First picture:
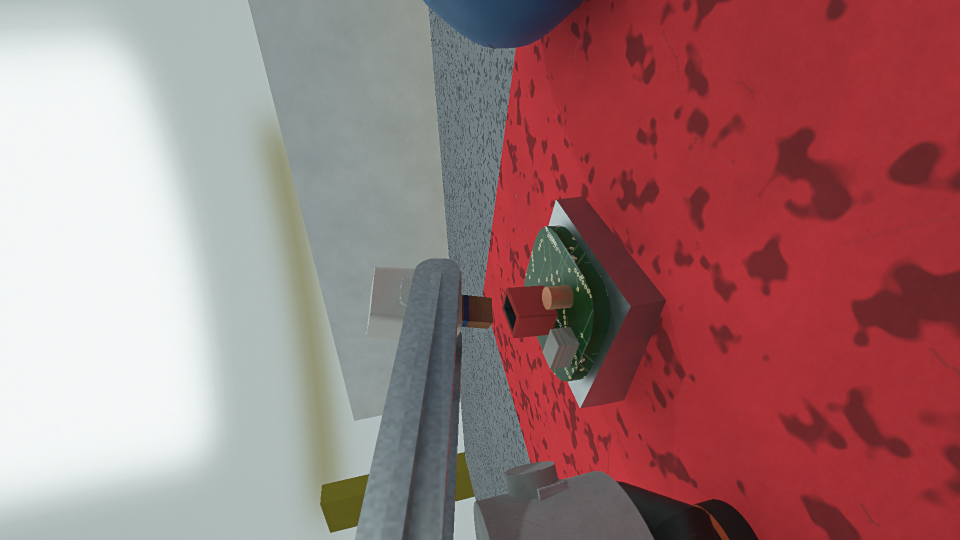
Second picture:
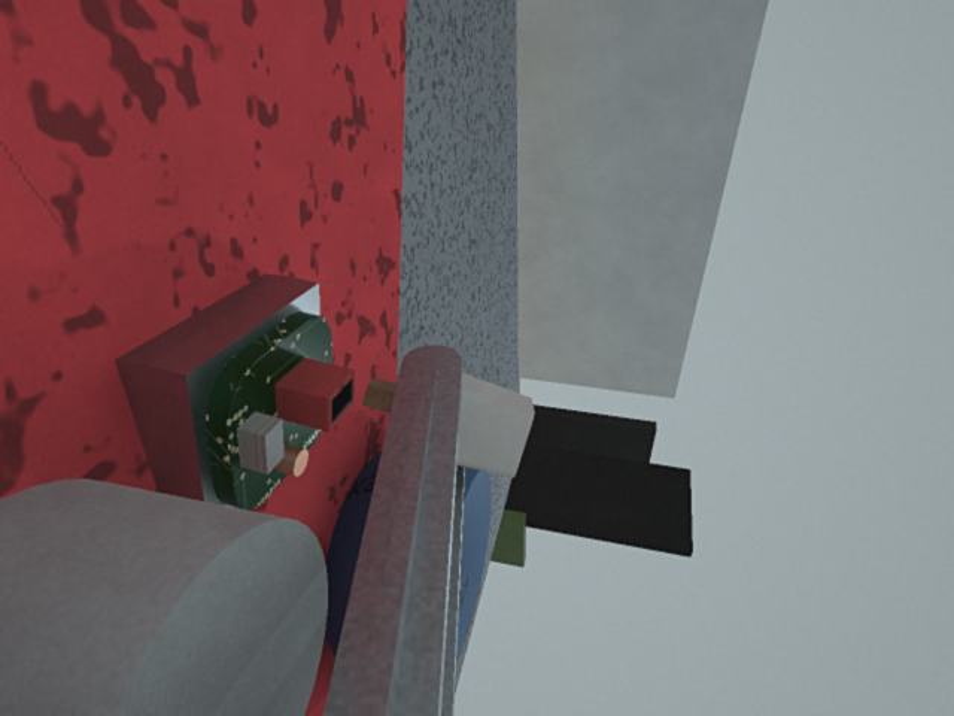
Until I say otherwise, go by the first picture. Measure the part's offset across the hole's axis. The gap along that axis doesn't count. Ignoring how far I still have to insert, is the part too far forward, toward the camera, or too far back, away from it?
It's too far back.

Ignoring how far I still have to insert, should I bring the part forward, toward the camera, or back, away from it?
I should bring it forward.

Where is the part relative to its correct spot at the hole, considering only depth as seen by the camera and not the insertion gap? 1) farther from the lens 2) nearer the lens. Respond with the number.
1

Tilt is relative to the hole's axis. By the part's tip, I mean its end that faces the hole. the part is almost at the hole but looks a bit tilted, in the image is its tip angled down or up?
its tip is angled down.

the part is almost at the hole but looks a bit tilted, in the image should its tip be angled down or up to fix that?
its tip should be angled up.
